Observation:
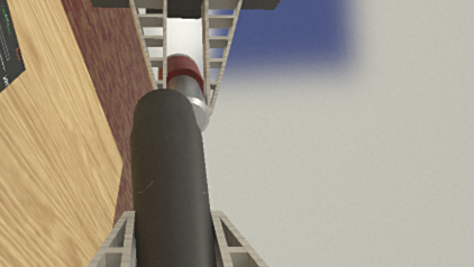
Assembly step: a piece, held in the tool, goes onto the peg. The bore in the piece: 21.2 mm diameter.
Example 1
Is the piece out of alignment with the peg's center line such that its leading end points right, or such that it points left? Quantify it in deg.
0°
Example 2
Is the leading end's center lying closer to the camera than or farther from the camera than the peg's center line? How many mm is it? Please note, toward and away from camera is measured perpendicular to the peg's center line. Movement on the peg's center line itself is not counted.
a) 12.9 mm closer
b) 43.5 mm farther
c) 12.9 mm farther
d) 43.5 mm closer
a
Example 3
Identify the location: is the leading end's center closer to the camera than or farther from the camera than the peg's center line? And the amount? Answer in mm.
12.9 mm closer
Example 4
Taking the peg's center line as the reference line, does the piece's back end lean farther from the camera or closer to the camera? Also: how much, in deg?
5° farther
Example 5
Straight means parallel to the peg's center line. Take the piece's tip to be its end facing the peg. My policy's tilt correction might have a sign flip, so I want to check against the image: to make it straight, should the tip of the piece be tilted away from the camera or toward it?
The tip should be tilted away from the camera.
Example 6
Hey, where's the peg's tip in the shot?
[188, 119]
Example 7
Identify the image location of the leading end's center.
[163, 116]
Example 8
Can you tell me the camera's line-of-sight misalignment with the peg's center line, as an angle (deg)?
22
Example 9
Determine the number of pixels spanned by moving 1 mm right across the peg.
2.1
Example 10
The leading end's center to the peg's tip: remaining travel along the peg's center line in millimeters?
24.9 mm
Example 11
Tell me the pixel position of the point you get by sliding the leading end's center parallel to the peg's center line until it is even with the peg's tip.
[162, 96]
